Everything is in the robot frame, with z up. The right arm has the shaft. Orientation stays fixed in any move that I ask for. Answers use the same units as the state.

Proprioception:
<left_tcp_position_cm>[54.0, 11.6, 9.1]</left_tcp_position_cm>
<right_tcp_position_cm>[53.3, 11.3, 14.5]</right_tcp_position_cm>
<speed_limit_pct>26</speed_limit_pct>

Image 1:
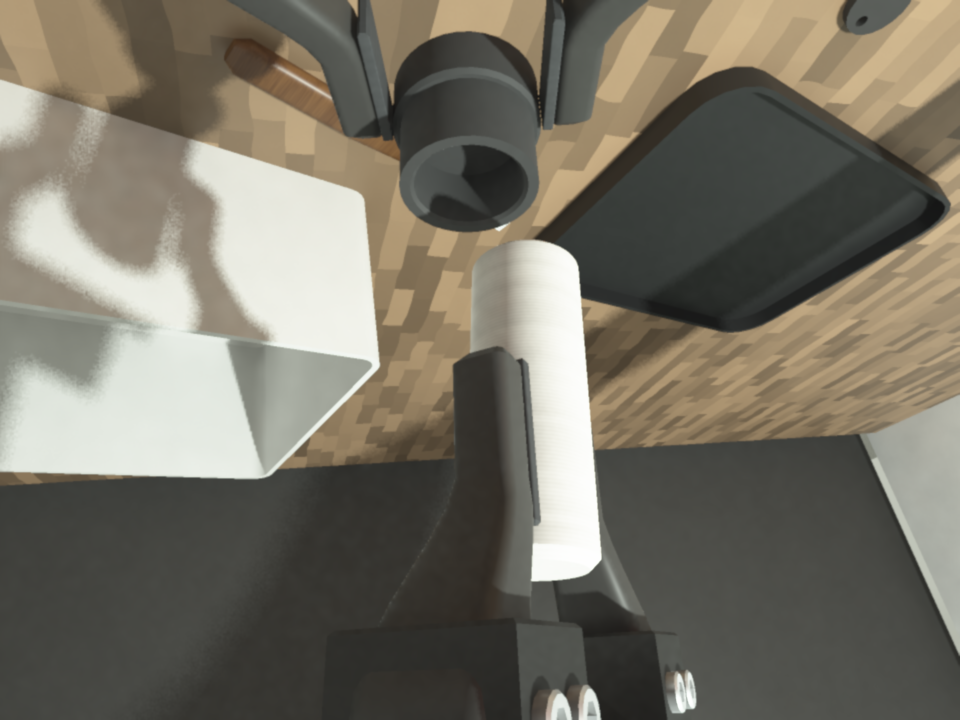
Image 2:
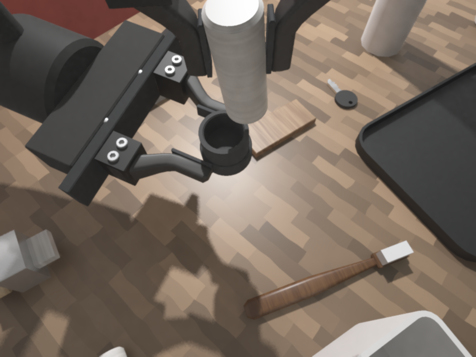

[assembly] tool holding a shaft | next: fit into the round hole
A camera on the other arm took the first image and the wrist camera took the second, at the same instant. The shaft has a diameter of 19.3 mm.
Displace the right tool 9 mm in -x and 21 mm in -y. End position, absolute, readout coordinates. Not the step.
[52.4, 9.2, 14.5]
